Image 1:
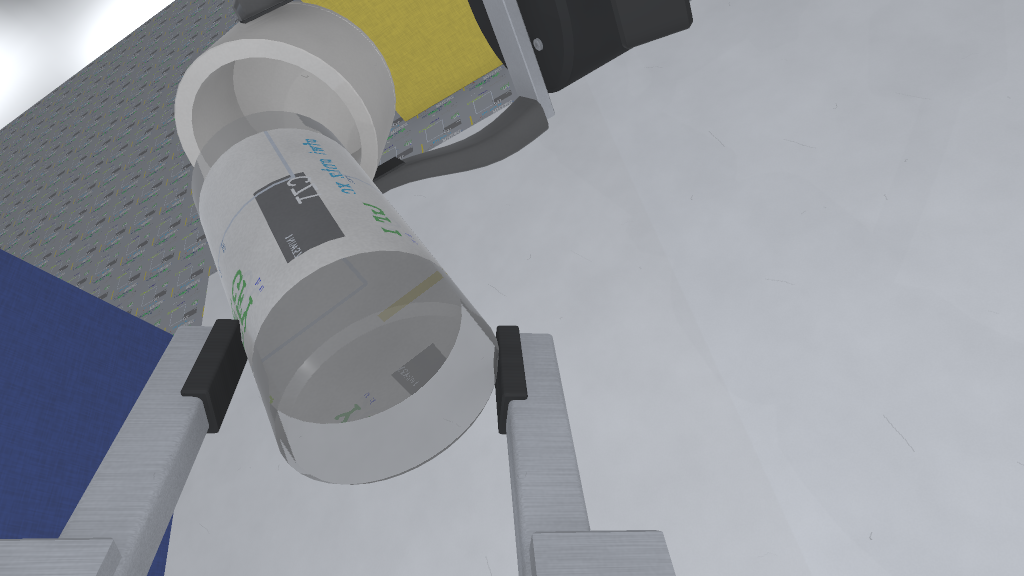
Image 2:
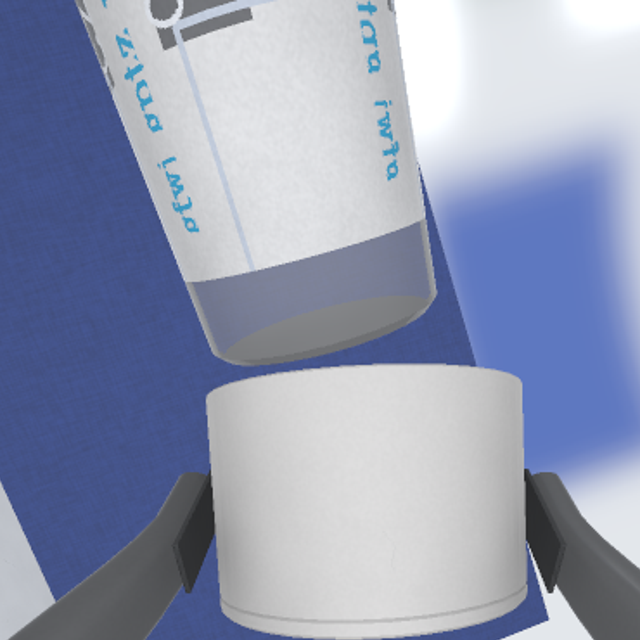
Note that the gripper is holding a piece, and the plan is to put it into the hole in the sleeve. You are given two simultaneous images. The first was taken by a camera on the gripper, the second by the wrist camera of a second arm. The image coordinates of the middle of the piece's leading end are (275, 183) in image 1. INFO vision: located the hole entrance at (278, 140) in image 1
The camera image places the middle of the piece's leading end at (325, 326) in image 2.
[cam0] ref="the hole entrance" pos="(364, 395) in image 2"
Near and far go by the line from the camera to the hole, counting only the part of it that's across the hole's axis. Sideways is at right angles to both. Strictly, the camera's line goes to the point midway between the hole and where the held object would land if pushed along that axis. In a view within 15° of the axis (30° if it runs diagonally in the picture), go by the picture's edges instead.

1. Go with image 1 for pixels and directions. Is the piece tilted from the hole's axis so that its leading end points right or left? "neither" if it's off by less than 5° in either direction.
left
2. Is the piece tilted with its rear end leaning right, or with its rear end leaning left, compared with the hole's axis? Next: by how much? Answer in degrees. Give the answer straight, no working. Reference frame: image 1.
right, 23°
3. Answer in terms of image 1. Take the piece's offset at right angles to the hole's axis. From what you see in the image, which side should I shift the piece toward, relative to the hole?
The left
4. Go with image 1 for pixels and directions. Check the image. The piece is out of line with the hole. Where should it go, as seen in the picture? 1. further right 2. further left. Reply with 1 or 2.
2
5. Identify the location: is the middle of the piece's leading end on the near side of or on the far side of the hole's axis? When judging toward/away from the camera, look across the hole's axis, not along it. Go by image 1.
far side
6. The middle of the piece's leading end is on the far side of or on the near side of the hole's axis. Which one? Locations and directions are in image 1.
far side
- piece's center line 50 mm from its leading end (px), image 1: (317, 256)
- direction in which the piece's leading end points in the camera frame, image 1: [-0.50, -0.54, 0.67]
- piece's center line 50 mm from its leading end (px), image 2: (252, 52)
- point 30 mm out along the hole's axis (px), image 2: (357, 264)
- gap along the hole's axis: 16.6 mm
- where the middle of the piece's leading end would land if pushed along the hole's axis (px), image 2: (329, 398)
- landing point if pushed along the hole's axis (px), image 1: (288, 161)
